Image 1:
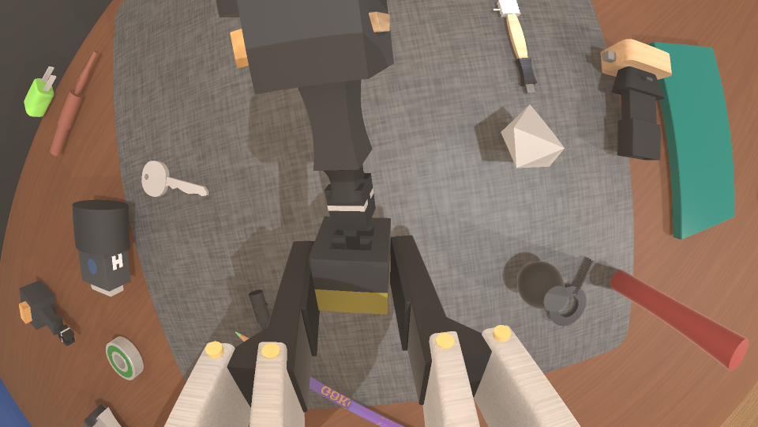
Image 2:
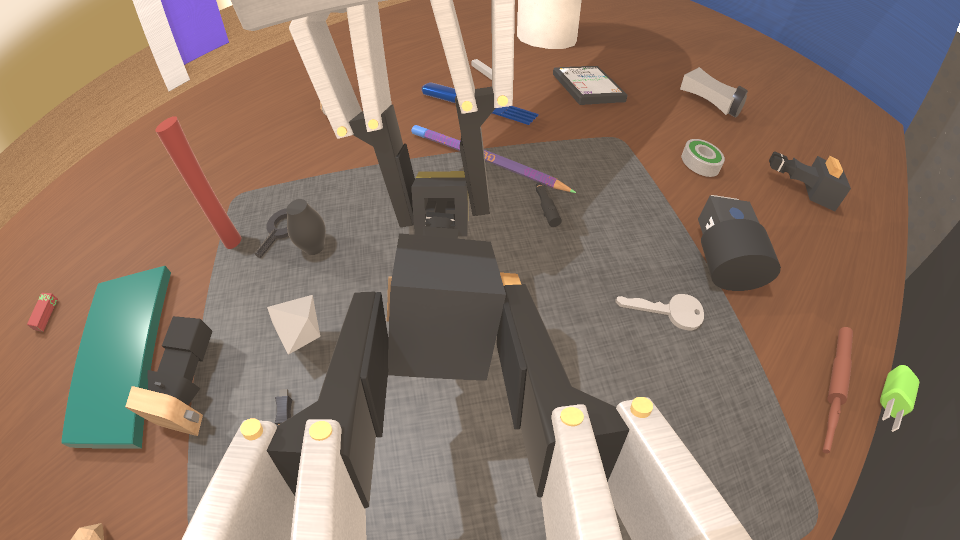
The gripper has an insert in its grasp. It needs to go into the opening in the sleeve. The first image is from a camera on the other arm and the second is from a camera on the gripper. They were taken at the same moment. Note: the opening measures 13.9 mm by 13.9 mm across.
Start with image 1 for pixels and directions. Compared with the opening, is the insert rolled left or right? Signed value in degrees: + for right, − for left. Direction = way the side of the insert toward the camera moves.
-9

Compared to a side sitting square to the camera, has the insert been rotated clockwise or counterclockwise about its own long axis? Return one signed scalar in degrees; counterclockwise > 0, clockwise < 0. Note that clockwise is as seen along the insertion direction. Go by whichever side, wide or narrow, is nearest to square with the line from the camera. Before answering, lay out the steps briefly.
Across its tip, its midline runs from [341, 221] to [369, 222]
Square to the camera, that would run from [340, 224] to [369, 219]
So it's rolled about 22° clockwise
Final answer: -22

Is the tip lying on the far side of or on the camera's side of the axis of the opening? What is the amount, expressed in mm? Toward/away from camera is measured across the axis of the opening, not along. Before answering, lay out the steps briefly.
Image 1: tip at [355, 221], opening at [352, 237]
Image 2: tip at [438, 223], opening at [439, 212]
Let g be the gap along the axis, d the offset away from image 1's camera, and s the offset to the right in image 1
s ≈ 1.3 mm
In image 1 it looks 5.1 mm out along the axis: 0.81 g + 0.58 d = 5.1
In image 2 it looks 5.3 mm out along the axis: 0.38 g + 0.84 d + 0.38 s = 5.3
Solving: g = 3.3 mm, d = 4.2 mm
Final answer: Far side, 4.2 mm

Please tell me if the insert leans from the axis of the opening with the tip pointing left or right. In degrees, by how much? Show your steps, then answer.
Tip at [355, 221]
50 mm back along its center line: [330, 74]
If it were straight, that would be at [347, 72]
The difference has a component of 17.2 px left
At about 3.53 px/mm, that's 17.2 / 3.53 = 4.9 mm
Its rear end leans asin(4.9 / 50) = 6° that way, so its tip points right
Final answer: Right, 6 degrees

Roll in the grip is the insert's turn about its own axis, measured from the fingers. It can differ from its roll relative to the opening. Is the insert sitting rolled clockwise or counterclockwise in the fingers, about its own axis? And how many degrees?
Clockwise, 9 degrees
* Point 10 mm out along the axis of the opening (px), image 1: [350, 211]
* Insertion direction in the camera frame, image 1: [0.01, 0.85, 0.53]
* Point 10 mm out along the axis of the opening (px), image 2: [437, 220]
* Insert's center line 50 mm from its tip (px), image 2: [440, 279]
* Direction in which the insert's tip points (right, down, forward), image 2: [-0.10, -0.49, 0.86]
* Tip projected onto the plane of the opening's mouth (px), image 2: [439, 220]
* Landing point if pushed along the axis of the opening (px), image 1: [355, 229]

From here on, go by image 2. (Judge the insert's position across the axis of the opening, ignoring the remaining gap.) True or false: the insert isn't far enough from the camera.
False

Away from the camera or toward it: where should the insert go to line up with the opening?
Toward it
